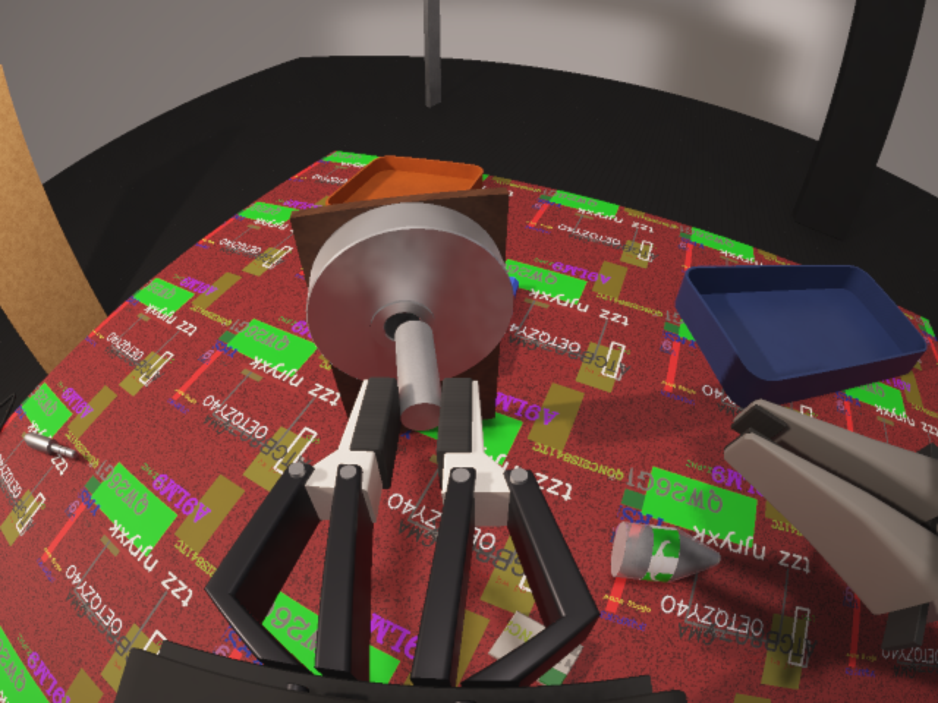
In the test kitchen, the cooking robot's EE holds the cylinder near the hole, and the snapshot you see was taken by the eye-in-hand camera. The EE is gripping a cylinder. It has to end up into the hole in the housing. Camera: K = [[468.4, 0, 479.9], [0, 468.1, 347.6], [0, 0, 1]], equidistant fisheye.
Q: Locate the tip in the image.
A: (413, 334)
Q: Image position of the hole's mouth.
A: (403, 327)
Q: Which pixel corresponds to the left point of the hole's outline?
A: (384, 330)
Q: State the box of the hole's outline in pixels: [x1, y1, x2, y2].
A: [384, 313, 421, 341]
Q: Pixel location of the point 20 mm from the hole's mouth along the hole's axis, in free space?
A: (407, 363)
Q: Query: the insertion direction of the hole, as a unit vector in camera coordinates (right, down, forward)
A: [-0.19, -0.70, 0.68]
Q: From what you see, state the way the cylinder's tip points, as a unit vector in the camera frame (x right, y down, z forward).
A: [-0.17, -0.69, 0.71]
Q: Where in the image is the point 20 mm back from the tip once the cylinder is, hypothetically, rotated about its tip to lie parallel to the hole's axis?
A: (419, 372)
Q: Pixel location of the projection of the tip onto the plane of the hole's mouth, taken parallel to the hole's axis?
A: (412, 326)
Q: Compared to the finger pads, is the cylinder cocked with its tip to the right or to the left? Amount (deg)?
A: 10° left
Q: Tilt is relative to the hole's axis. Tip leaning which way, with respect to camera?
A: Away from the camera.
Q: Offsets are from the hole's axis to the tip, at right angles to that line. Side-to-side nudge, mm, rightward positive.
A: -3.9 mm
